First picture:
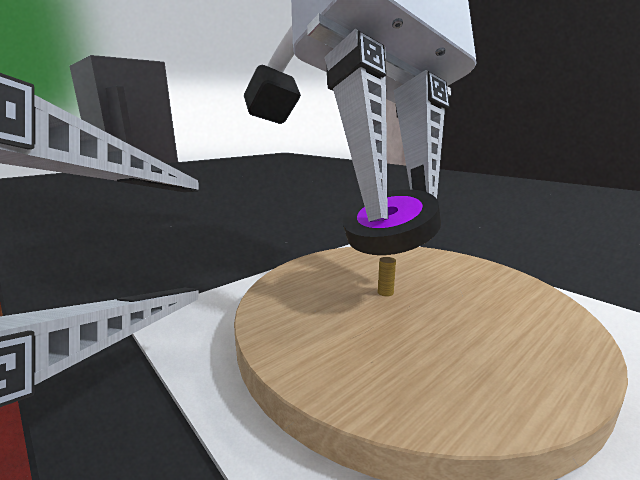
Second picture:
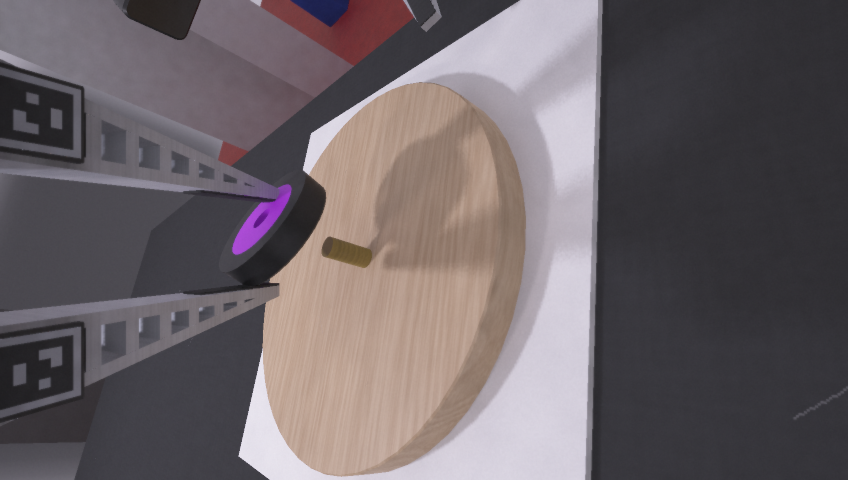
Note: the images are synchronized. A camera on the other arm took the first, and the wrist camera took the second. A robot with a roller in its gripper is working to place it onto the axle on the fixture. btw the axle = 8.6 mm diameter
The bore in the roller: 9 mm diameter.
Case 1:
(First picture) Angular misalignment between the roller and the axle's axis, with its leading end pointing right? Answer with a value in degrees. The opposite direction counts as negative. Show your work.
Leading end at (392, 229)
10 mm back along its center line: (389, 211)
If it were straight, that would be at (393, 210)
The difference has a component of 4.8 px left
At about 2.08 px/mm, that's 4.8 / 2.08 = 2.3 mm
Its tail end leans asin(2.3 / 10) = 13° that way, so its leading end points right
Answer: 13

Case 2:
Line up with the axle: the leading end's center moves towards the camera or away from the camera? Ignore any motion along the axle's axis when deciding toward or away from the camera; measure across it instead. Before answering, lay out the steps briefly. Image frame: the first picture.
The first picture: leading end at (392, 229), axle at (387, 259)
The second picture: leading end at (284, 234), axle at (327, 246)
Let g be the gap along the axis, d the offset away from the first picture's camera, and s the offset to the right in the first picture
s ≈ 1.6 mm
In the first picture it looks 15.4 mm out along the axis: 0.93 g + 0.38 d = 15.4
In the second picture it looks 16.4 mm out along the axis: 0.89 g - 0.35 d + 0.28 s = 16.4
Solving: g = 17.3 mm, d = -1.7 mm
Answer: away

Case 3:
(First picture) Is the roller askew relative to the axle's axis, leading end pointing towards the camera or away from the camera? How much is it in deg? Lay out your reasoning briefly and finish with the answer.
Leading end at (392, 229)
10 mm back along its center line: (389, 211)
If it were straight, that would be at (393, 210)
The difference has a component of 1.1 px towards the camera
At about 0.51 px/mm, that's 1.1 / 0.51 = 2.2 mm
Its tail end leans asin(2.2 / 10) = 13° that way, so its leading end points away from the camera
Answer: away, 13°

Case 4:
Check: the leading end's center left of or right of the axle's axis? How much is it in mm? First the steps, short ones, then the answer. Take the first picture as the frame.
Leading end at (392, 229), axle at (387, 259)
Gap along the axis ≈ 17.3 mm
Pushed straight on, it lands at (390, 261)
Its miss has a component of 3.1 px right
Scale that way ≈ 1.96 px/mm
Offset = 3.1 / 1.96 = 1.6 mm
Answer: right, 1.6 mm
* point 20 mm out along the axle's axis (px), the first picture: (389, 223)
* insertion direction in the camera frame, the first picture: [0.01, 0.94, 0.33]
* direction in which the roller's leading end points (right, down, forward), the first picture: [0.28, 0.84, 0.48]
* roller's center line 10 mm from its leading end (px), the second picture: (262, 219)
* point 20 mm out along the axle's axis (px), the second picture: (280, 232)
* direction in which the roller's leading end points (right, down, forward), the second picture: [0.62, 0.56, 0.55]
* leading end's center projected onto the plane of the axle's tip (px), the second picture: (324, 246)

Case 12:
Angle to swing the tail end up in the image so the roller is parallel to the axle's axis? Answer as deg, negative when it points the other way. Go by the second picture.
-19

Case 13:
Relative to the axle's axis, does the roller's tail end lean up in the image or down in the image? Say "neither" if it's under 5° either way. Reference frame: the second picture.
up
